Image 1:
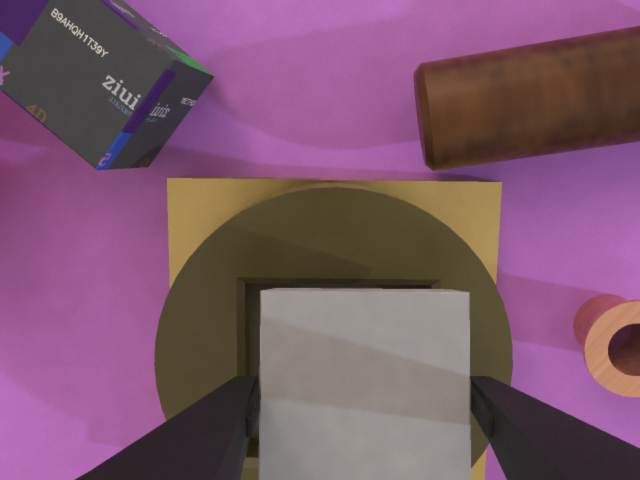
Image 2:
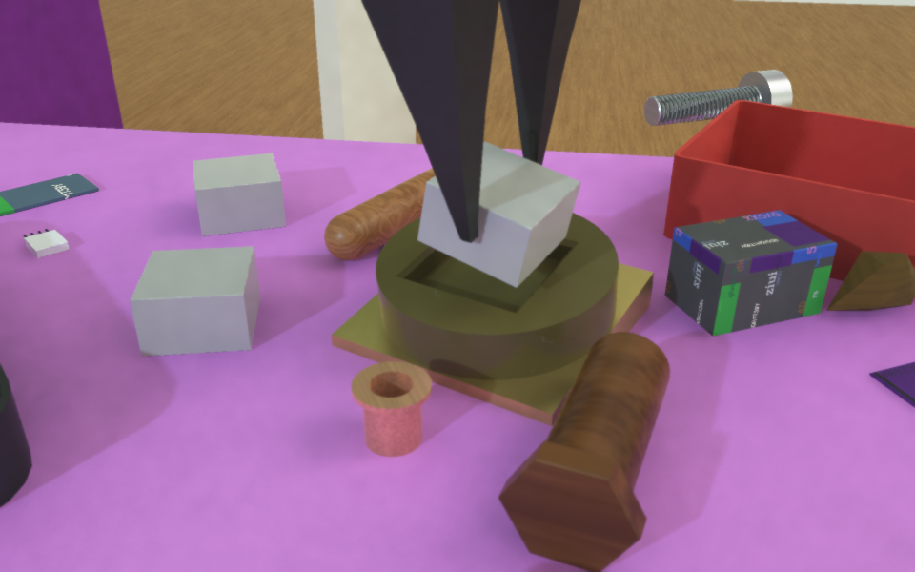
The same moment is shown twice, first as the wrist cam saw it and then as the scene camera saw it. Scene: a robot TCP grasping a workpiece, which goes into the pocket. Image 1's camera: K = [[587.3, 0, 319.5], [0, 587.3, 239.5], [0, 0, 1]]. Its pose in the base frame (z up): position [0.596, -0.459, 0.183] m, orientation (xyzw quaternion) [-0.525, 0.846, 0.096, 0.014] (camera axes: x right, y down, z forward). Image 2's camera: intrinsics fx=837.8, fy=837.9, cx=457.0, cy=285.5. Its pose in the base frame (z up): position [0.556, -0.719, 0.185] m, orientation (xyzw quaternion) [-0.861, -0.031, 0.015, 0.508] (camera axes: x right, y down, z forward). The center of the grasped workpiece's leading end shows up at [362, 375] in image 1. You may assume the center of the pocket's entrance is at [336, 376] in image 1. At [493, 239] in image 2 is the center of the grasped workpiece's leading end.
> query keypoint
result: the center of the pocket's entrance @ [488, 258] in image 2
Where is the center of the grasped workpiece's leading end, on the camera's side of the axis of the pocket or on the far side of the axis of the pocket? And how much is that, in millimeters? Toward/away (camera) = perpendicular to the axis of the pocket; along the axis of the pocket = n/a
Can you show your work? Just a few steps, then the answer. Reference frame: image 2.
Image 2: leading end at [493, 239], pocket at [488, 258]
Image 1: leading end at [362, 375], pocket at [336, 376]
Let g be the gap along the axis, d the offset away from image 2's camera, and s the offset to the right in image 2
s ≈ 2.1 mm
In image 2 it looks 7.4 mm out along the axis: 0.84 g + 0.55 d = 7.4
In image 1 it looks 6.3 mm across the axis (right is positive): -0.9 d - 0.43 s = 6.3
Solving: g = 14.0 mm, d = -8.0 mm
=> Camera's side, 8.0 mm

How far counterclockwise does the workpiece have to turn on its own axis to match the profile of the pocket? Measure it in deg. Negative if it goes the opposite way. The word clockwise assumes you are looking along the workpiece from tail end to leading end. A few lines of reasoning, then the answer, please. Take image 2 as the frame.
Across its leading end, its midline runs from [446, 217] to [542, 261]
Matched to the pocket, that would run from [447, 217] to [541, 262]
So it's rolled about 1° counterclockwise
=> -1

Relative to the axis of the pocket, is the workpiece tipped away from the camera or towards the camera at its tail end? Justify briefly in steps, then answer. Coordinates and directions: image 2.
Leading end at [493, 239]
20 mm back along its center line: [503, 195]
If it were straight, that would be at [491, 193]
The difference has a component of 1.3 px towards the camera
At about 1.31 px/mm, that's 1.3 / 1.31 = 1.0 mm
Its tail end leans asin(1.0 / 20) = 3° that way, so its leading end points away from the camera
=> Towards

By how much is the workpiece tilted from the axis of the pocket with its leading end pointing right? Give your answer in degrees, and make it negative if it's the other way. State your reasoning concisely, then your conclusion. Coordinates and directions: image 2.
Leading end at [493, 239]
20 mm back along its center line: [503, 195]
If it were straight, that would be at [491, 193]
The difference has a component of 11.5 px right
At about 2.71 px/mm, that's 11.5 / 2.71 = 4.2 mm
Its tail end leans asin(4.2 / 20) = 12° that way, so its leading end points left
=> -12
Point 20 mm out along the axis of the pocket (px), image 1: [339, 408]
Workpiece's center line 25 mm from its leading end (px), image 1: [363, 396]
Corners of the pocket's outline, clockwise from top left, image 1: [243, 284], [433, 287], [425, 463], [245, 461]
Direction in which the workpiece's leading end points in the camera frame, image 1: [0.06, 0.06, 1.00]
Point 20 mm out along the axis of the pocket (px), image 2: [486, 215]
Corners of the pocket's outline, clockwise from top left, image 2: [402, 274], [467, 216], [572, 243], [514, 309]
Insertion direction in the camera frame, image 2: [0.06, 0.82, 0.57]
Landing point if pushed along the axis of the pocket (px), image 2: [494, 269]
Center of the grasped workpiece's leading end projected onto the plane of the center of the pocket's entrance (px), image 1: [358, 355]

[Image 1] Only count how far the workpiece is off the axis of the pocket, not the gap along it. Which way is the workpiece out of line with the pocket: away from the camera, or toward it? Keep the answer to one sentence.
It is out of line toward the camera.

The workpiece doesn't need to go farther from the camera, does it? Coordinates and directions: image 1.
Yes, it does.

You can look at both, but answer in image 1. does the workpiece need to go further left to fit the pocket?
yes

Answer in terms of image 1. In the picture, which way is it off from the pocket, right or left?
right
